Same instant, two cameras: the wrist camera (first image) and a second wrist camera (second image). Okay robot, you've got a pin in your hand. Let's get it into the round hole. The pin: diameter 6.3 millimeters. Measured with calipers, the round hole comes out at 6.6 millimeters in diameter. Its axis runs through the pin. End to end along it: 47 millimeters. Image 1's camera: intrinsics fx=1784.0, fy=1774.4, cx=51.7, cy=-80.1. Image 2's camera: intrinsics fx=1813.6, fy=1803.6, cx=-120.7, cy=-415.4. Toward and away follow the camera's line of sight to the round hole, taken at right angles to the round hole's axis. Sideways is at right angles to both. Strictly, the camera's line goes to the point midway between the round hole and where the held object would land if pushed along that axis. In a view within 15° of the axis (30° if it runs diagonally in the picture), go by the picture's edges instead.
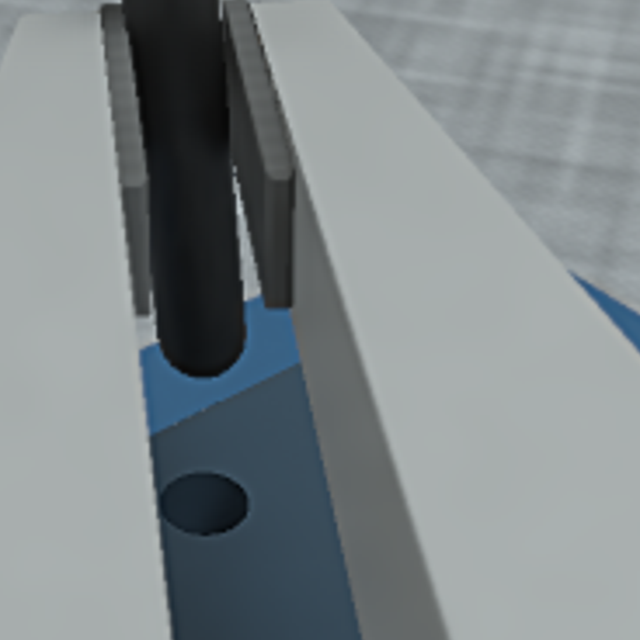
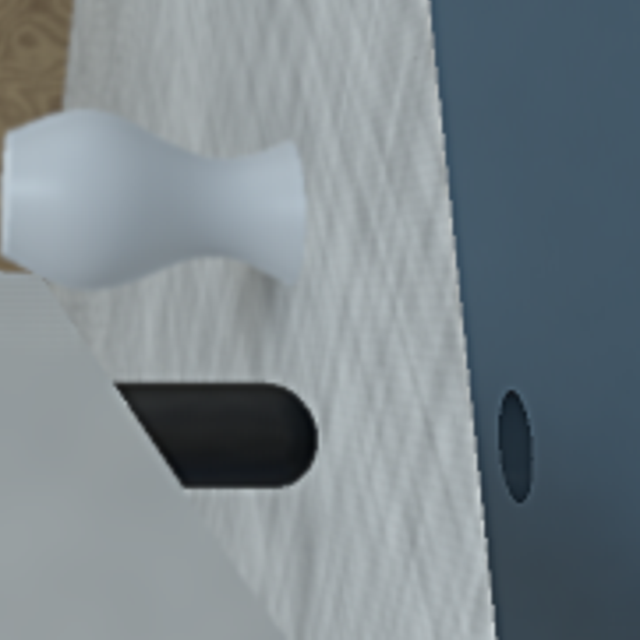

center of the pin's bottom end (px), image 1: [204, 368]
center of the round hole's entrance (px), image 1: [204, 503]
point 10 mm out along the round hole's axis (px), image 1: [202, 395]
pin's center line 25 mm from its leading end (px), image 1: [176, 61]
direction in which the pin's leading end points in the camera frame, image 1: [0.11, 0.90, 0.41]
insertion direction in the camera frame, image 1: [0.05, 0.91, 0.41]
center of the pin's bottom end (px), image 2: [316, 435]
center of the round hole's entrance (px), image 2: [515, 446]
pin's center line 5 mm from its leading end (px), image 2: [238, 435]
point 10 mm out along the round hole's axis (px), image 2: [359, 435]
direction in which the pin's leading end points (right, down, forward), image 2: [1.00, 0.00, -0.02]
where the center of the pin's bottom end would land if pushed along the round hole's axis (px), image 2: [518, 448]
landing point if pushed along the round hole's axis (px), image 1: [206, 509]
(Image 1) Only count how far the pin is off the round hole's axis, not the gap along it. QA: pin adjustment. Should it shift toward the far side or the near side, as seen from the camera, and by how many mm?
Far side, 0.6 mm
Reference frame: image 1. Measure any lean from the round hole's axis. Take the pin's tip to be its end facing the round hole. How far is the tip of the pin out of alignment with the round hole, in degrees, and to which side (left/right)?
4 degrees, right
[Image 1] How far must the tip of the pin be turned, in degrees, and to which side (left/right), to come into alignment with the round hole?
4 degrees, left
